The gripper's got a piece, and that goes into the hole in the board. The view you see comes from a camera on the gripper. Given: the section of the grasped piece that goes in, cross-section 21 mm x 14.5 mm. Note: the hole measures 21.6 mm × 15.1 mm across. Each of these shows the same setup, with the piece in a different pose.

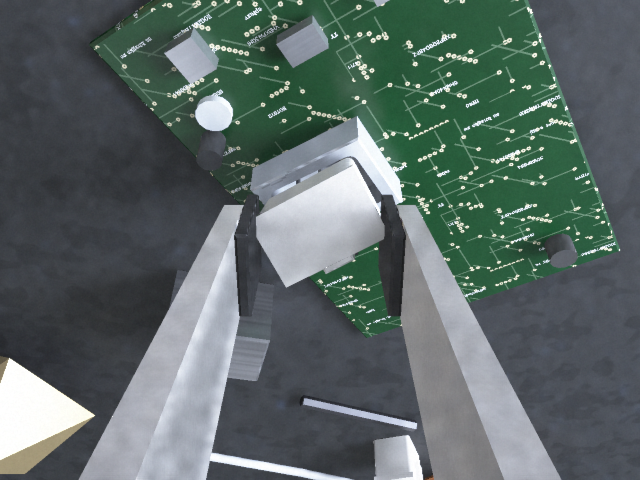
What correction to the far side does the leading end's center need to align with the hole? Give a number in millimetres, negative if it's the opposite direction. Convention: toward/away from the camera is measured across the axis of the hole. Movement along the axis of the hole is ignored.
+1.7

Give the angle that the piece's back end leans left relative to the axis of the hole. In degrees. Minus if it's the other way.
+3.1

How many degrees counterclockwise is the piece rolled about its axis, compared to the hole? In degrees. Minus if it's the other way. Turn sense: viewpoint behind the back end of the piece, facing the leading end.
-1.7

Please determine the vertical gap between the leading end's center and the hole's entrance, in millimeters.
5.5 mm

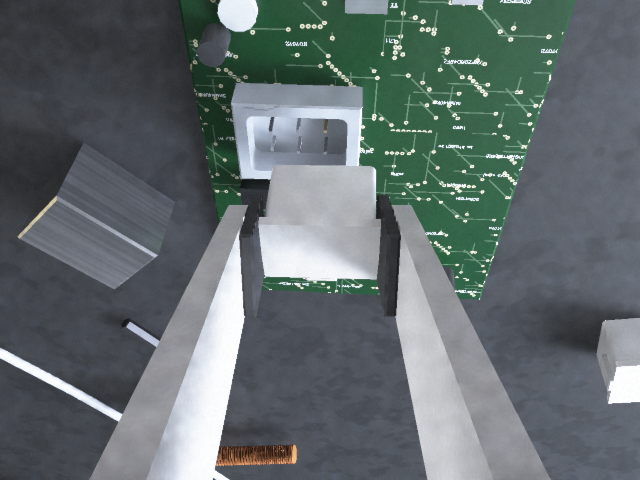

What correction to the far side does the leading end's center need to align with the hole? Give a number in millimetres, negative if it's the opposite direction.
-1.7

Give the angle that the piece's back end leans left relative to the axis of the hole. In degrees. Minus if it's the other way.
0.0

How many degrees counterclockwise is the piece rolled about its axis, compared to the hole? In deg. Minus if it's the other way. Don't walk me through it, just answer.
+1.8

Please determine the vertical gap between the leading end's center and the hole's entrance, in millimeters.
11.6 mm

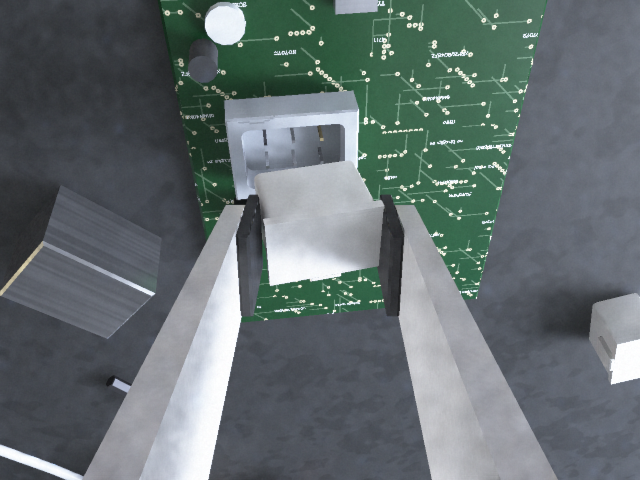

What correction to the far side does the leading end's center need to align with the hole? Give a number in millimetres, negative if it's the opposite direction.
-4.6

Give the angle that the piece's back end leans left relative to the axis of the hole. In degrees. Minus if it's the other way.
-7.6

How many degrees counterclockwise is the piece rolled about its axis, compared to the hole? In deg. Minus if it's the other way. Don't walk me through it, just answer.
-0.9

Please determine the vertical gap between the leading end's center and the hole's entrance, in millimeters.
7.5 mm

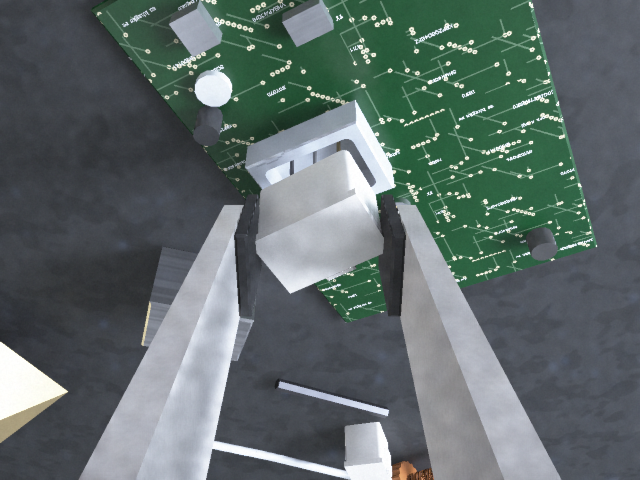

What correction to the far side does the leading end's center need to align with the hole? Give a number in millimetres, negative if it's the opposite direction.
+3.5

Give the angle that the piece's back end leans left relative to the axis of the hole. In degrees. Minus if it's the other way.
-1.6

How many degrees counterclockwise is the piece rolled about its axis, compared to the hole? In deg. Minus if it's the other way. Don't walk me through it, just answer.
+1.8

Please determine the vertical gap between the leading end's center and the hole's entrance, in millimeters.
9.2 mm

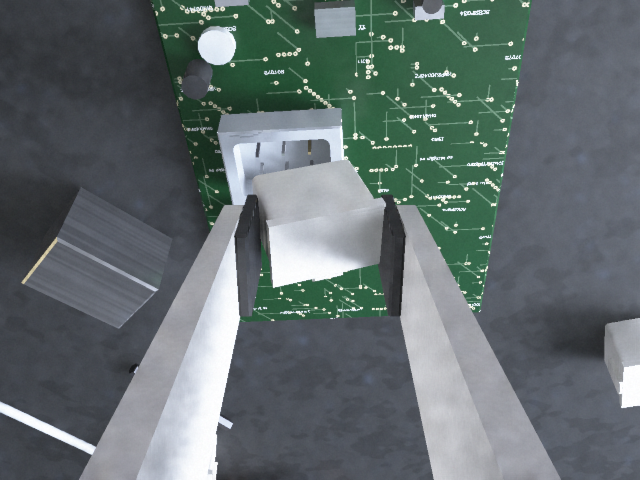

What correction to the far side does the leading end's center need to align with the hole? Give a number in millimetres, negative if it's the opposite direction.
+3.0

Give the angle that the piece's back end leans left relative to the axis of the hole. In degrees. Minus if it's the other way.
-17.9

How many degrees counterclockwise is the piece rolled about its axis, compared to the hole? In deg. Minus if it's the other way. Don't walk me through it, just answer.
-3.9

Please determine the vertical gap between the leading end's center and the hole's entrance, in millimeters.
13.0 mm

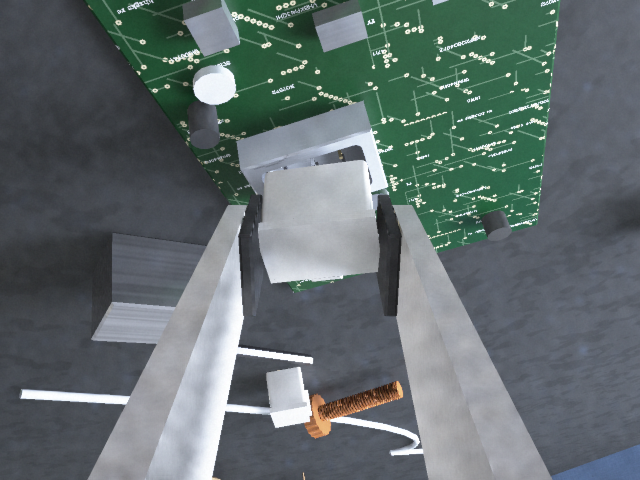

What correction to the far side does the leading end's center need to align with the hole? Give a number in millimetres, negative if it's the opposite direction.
0.0

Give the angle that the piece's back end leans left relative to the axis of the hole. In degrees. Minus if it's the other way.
+8.1

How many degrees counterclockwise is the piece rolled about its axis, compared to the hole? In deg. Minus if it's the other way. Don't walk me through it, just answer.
-6.5

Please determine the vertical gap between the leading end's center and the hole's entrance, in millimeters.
3.1 mm

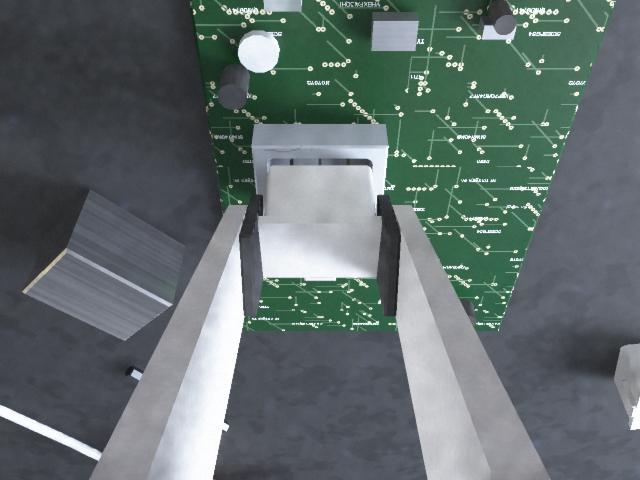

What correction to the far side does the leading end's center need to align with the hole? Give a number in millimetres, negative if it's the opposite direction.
0.0

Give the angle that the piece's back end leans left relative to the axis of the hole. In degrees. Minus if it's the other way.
0.0

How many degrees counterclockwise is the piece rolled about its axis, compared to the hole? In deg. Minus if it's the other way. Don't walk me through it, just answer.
0.0

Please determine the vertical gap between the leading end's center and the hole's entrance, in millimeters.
1.6 mm

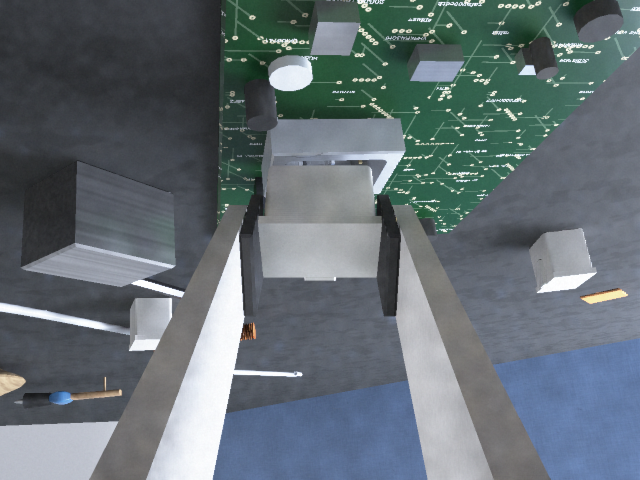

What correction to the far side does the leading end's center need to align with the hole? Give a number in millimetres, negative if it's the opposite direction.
+2.1

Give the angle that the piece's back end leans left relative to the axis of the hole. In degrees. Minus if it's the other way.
+4.2

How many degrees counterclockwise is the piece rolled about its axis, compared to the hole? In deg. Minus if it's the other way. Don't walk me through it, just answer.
+8.0

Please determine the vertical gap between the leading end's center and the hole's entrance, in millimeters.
4.1 mm
